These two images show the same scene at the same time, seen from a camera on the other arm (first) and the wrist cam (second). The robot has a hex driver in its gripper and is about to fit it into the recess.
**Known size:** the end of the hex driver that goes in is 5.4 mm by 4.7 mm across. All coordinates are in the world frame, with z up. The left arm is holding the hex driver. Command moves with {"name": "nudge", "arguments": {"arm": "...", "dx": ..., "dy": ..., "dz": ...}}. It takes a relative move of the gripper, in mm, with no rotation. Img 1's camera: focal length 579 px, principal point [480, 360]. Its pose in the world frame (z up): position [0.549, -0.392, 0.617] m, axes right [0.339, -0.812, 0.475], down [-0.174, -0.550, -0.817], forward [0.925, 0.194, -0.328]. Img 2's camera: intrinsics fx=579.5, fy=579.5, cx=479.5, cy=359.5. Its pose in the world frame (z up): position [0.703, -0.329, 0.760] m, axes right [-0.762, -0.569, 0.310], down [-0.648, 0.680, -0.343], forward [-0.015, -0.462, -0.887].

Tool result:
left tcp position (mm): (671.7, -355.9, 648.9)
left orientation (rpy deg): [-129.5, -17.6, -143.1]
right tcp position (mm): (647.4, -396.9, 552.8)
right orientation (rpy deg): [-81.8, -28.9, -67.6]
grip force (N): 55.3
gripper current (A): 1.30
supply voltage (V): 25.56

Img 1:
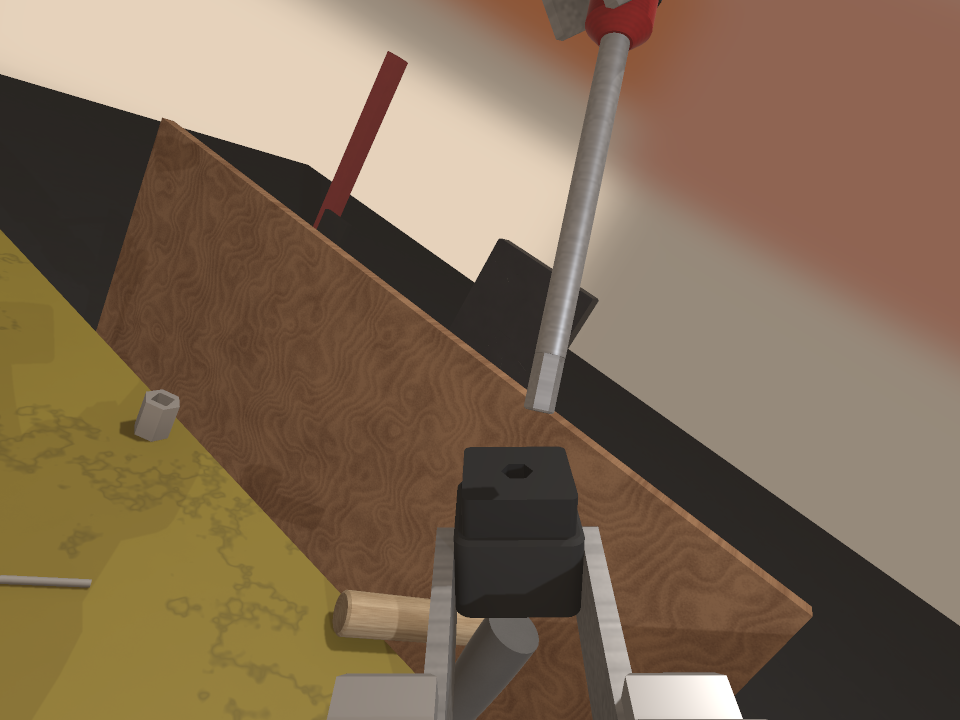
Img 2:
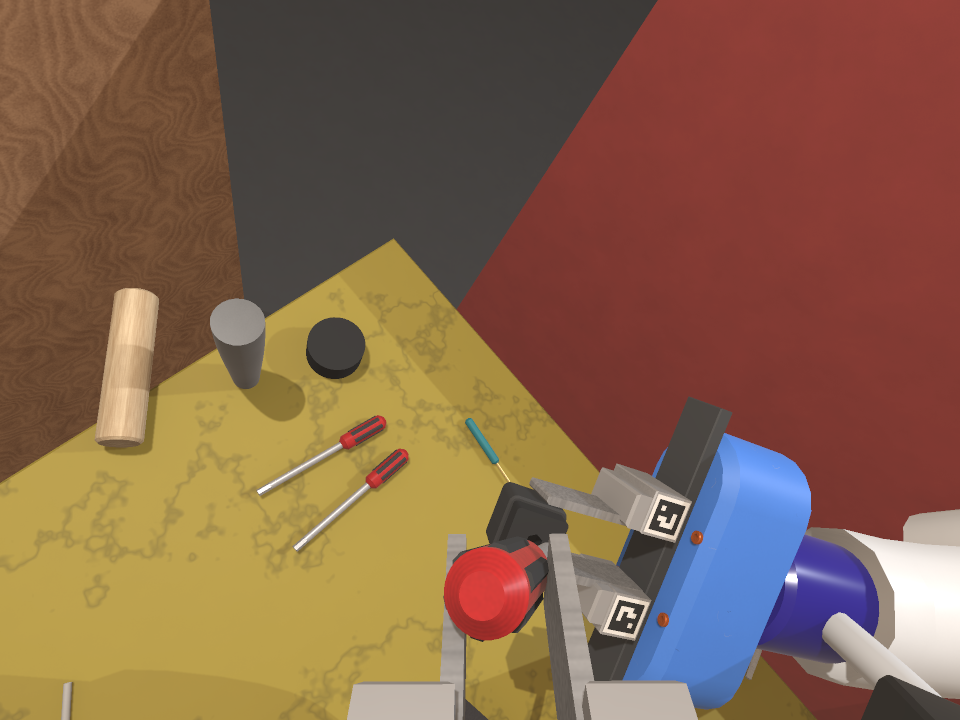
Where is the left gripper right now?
(671.7, -355.9, 648.9)

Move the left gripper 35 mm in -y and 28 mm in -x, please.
{"name": "nudge", "arguments": {"arm": "left", "dx": -28.0, "dy": -35.0, "dz": 0.0}}

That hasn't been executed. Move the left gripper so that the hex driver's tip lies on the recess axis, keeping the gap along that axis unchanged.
{"name": "nudge", "arguments": {"arm": "left", "dx": 0.1, "dy": 3.3, "dz": -1.8}}
